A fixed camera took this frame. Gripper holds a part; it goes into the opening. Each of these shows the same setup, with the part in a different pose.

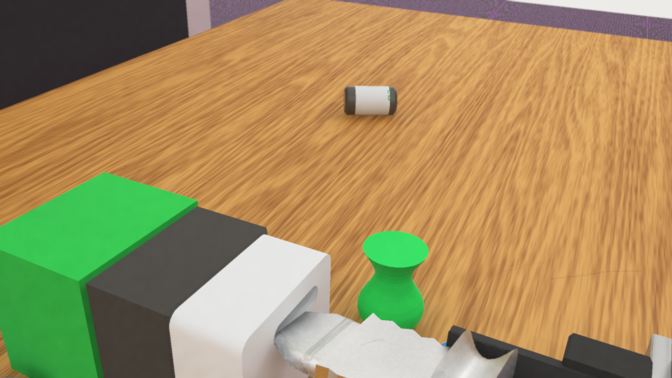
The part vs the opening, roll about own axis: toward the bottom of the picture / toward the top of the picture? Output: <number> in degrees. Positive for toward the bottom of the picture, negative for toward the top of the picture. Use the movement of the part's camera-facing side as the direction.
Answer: -7
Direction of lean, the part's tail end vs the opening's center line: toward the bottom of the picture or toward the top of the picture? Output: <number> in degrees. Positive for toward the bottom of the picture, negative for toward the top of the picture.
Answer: 4
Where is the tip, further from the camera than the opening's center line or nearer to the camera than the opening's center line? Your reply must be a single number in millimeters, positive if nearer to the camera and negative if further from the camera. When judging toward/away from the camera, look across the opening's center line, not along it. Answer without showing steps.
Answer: 3.0
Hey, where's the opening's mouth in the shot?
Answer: (297, 314)
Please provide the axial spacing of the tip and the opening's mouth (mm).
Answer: 1.0

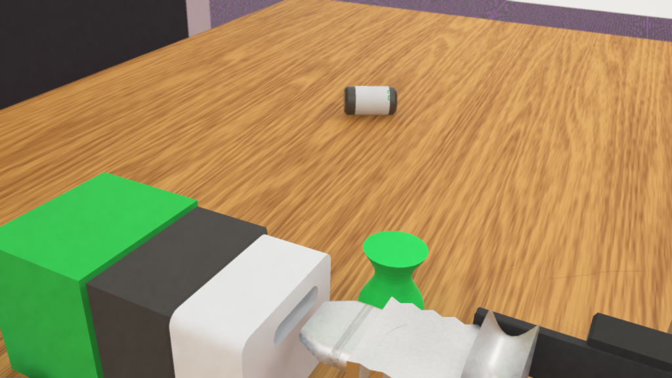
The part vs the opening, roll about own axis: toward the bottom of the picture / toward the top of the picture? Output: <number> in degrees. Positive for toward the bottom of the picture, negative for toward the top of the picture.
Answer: 0
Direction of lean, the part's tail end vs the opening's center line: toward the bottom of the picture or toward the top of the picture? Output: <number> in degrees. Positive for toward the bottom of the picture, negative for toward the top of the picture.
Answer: 0
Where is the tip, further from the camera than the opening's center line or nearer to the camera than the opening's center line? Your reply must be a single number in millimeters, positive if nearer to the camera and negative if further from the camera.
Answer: 0.0
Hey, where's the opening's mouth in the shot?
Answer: (297, 314)
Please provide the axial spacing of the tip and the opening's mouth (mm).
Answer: 5.9

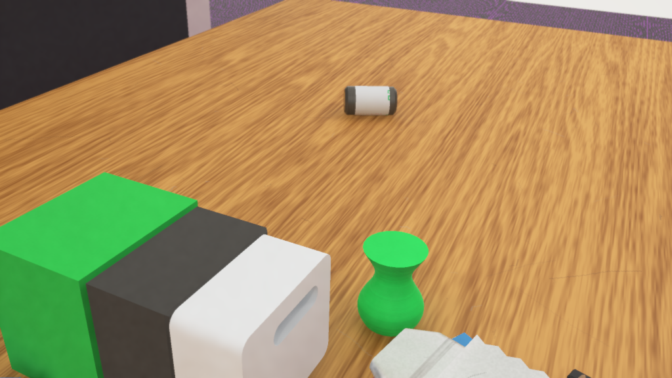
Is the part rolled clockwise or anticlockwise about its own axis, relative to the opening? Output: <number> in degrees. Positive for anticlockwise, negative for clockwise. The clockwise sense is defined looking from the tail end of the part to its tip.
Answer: 8
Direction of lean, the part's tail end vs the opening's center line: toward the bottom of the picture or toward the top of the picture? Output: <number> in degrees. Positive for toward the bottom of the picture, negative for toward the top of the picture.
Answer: 11
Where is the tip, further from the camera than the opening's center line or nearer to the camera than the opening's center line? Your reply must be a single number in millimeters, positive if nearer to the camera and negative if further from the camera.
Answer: 0.2
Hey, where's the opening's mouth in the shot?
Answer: (297, 314)
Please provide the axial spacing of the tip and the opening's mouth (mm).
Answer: 31.9

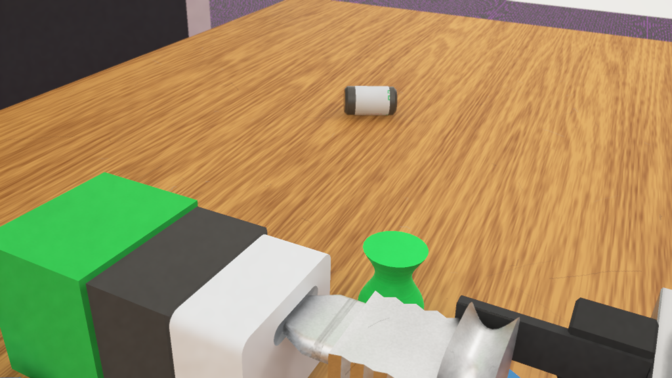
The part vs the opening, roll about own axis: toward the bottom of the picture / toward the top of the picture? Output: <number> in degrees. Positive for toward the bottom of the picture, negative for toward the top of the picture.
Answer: 0
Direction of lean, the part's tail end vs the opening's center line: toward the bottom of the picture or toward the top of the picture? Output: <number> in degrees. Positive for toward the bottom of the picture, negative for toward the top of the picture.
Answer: 0
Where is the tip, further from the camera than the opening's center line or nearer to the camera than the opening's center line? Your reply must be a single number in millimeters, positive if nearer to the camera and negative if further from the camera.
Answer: 0.1
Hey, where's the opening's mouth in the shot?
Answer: (297, 314)
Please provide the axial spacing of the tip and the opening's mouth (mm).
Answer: 0.2

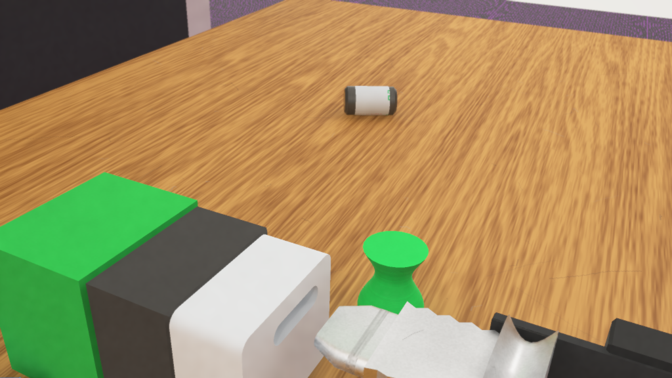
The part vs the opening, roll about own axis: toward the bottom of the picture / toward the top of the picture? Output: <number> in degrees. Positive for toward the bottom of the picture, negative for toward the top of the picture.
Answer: 0
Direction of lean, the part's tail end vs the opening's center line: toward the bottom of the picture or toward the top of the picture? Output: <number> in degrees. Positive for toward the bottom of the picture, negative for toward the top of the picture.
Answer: 0
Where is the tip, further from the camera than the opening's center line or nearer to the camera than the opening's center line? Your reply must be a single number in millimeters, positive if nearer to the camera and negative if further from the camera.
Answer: 0.1
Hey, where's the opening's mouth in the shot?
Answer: (297, 314)
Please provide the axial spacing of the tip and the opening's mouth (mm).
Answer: 11.2

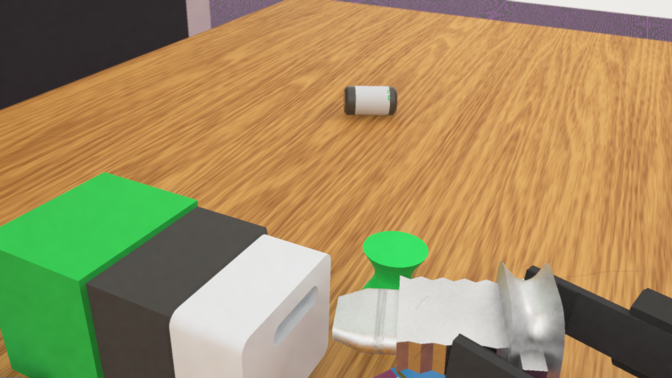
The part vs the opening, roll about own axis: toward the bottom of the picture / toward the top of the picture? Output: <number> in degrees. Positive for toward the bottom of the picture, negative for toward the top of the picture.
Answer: 0
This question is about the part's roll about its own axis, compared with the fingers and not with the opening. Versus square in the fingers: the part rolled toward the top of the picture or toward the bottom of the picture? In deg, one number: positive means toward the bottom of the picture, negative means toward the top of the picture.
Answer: 2
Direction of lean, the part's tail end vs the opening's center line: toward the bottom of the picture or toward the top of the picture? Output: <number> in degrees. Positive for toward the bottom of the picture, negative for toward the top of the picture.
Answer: -16
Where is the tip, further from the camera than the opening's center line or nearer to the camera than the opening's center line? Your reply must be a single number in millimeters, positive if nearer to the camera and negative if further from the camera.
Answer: -1.9
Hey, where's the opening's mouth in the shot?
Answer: (297, 314)
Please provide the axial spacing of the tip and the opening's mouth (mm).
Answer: 12.0

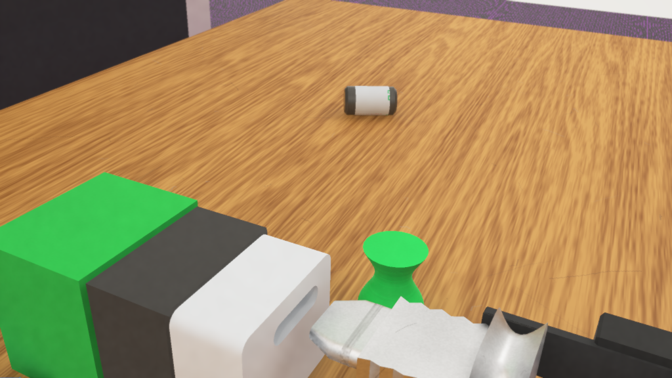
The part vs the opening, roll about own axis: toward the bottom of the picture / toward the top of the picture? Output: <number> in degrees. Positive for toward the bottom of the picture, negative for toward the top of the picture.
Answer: -1
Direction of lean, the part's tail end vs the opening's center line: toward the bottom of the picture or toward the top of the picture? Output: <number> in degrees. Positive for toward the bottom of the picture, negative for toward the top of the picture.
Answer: 0
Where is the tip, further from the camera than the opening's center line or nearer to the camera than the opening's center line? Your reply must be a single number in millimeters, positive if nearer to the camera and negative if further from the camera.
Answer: -3.0
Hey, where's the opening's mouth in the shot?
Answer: (297, 314)
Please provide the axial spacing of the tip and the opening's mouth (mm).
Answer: 7.8

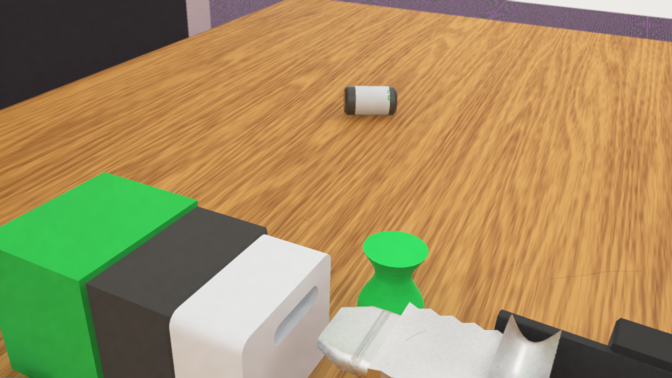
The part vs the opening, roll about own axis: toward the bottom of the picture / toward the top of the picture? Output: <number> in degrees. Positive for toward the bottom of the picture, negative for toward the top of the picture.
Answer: 0
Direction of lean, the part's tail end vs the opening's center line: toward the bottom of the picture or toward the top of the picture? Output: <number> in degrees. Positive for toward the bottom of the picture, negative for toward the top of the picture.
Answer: 0
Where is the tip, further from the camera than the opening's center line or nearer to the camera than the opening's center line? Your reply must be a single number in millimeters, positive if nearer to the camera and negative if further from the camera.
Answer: -0.2
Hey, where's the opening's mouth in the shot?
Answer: (297, 314)
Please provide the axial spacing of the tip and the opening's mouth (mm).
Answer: 12.0
